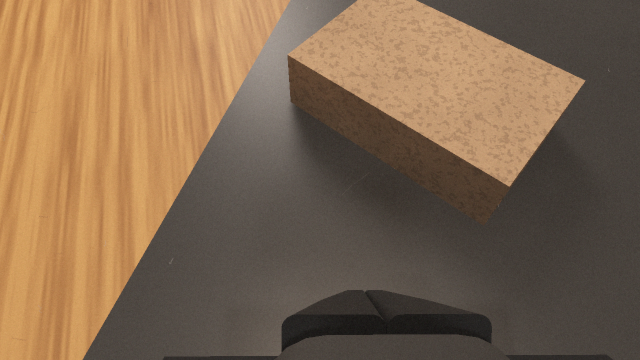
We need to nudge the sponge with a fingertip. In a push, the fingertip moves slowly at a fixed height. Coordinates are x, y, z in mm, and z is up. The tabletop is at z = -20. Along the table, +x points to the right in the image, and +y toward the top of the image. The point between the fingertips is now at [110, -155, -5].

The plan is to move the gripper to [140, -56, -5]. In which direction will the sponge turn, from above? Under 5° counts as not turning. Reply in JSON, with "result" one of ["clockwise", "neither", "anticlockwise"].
{"result": "neither"}
